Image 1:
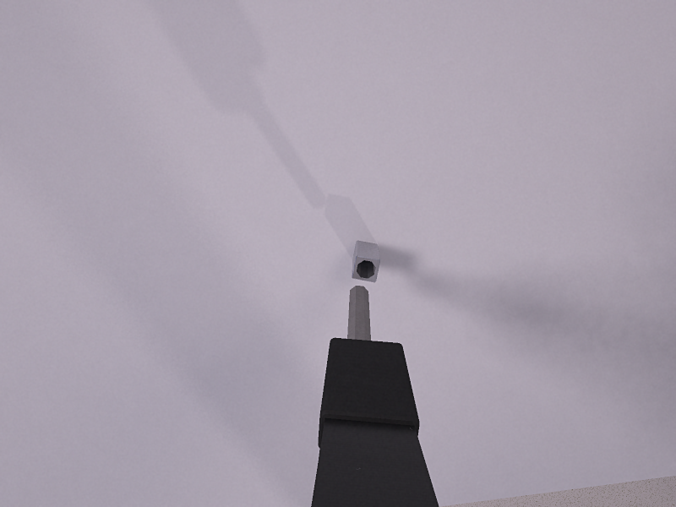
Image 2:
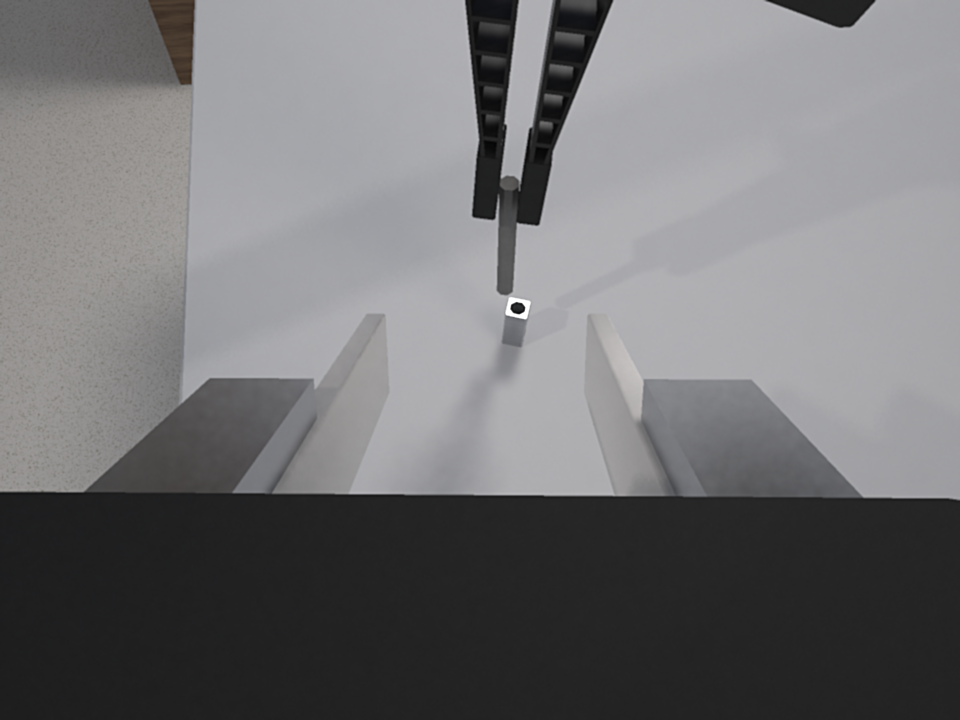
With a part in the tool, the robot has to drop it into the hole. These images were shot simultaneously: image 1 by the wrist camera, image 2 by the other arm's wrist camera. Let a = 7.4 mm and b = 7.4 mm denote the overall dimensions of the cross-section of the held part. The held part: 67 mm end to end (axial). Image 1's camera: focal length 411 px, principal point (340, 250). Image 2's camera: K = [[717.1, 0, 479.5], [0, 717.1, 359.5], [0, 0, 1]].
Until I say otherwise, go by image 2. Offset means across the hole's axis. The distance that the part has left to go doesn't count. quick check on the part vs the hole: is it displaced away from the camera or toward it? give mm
away from the camera, 2.3 mm

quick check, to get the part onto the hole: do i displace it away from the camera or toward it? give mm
toward the camera, 2.3 mm

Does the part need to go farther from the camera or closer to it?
Closer to the camera, by 2.3 mm.

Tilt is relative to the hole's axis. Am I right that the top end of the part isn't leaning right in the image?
Yes

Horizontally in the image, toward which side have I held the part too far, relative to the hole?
The left.

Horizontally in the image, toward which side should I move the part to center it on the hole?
The right.
